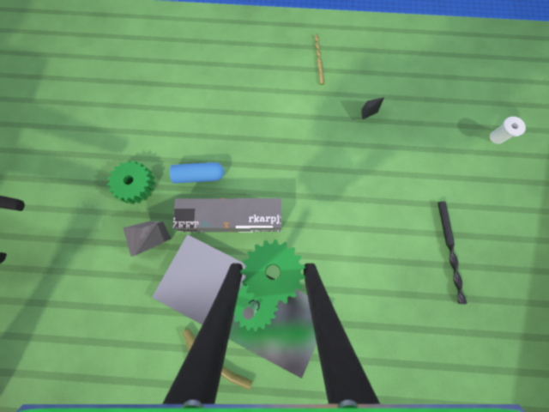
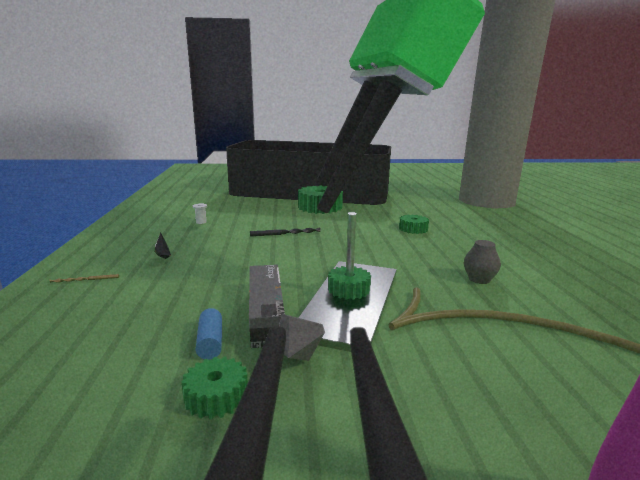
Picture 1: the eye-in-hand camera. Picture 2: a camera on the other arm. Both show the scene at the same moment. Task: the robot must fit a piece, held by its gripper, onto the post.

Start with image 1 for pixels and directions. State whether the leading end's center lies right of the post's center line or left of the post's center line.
right
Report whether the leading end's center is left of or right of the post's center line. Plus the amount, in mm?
13 mm right
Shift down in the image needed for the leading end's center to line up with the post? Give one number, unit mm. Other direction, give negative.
21
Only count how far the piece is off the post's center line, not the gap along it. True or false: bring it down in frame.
True
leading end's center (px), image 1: [273, 272]
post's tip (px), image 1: [248, 313]
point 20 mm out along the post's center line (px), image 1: [244, 318]
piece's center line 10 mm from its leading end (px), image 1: [272, 271]
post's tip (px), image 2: [352, 213]
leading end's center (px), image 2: [320, 207]
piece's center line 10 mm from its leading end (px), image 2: [320, 194]
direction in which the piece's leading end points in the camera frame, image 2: [-0.01, 0.94, 0.35]
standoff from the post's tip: 1 mm
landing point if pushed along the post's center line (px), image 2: [320, 209]
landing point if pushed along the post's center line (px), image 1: [273, 272]
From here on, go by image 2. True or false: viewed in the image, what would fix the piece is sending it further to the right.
True
